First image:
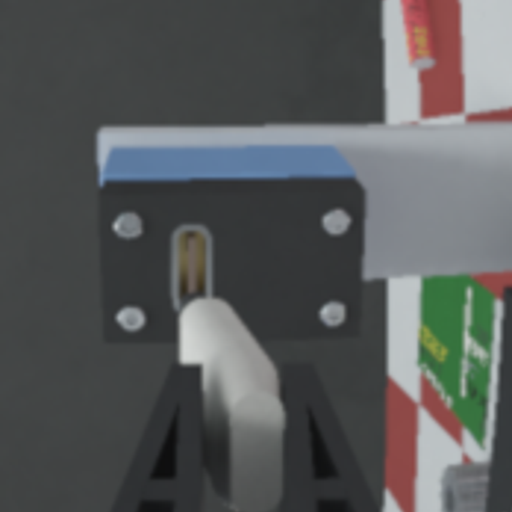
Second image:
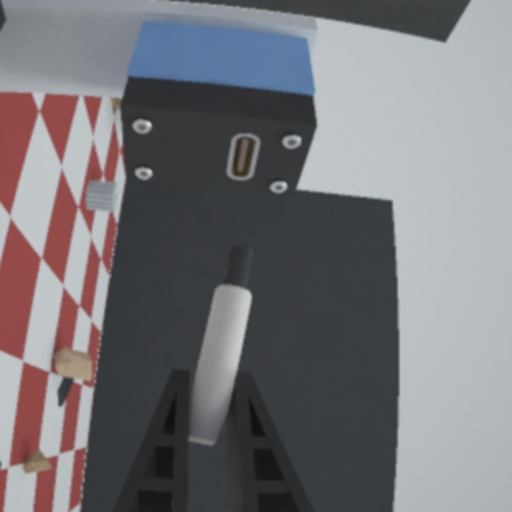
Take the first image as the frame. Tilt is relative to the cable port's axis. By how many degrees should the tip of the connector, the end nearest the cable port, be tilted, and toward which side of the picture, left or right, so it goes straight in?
8° to the right

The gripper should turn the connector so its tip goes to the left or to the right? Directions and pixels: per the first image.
So the tip goes to the right.

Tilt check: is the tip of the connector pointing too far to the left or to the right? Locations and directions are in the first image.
left

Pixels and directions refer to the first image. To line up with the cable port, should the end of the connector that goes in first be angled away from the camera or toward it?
toward

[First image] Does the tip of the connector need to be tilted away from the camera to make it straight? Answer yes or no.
no
